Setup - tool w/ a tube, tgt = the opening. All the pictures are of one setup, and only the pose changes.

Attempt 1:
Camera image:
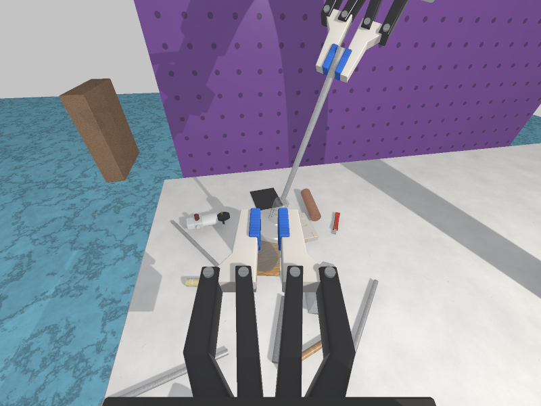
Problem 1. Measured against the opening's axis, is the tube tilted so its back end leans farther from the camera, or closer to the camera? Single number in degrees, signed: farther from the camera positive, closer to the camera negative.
0.0
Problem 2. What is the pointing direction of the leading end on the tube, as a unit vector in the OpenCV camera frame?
[-0.25, 0.74, 0.63]

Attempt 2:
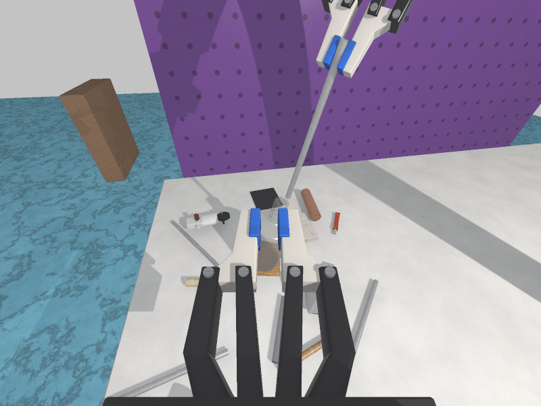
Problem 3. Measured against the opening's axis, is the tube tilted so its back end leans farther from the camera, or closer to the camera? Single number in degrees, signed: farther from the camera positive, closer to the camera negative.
-6.8
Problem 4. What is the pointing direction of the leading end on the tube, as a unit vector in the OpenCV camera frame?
[-0.19, 0.67, 0.71]

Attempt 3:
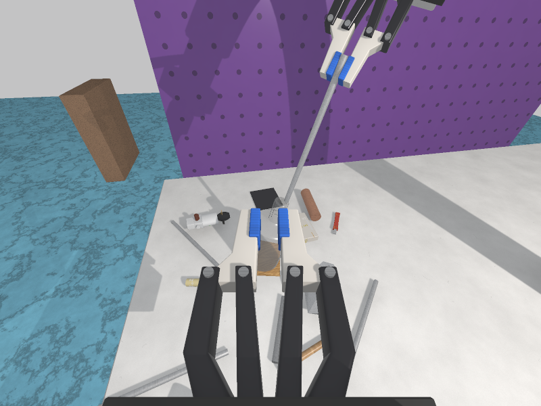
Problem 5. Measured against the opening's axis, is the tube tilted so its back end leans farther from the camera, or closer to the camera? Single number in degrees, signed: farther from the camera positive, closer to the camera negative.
1.2
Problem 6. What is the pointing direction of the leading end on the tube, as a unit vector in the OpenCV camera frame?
[-0.26, 0.75, 0.61]

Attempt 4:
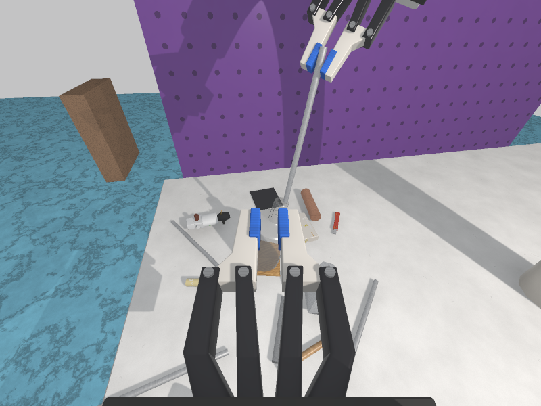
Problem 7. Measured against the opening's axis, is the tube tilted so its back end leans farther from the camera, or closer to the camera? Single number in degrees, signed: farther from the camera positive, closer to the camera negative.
2.0
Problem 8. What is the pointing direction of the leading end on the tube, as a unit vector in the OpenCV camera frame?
[-0.16, 0.79, 0.59]

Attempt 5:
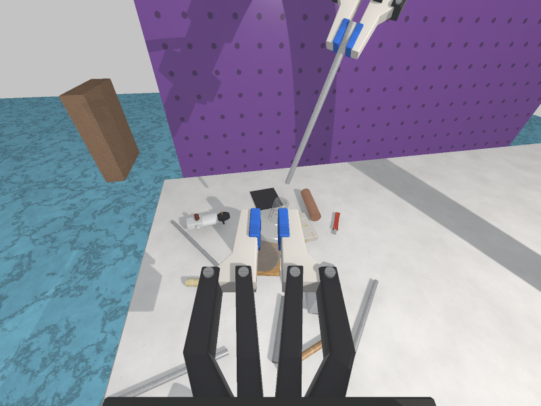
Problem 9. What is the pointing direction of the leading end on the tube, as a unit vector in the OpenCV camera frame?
[-0.28, 0.73, 0.62]
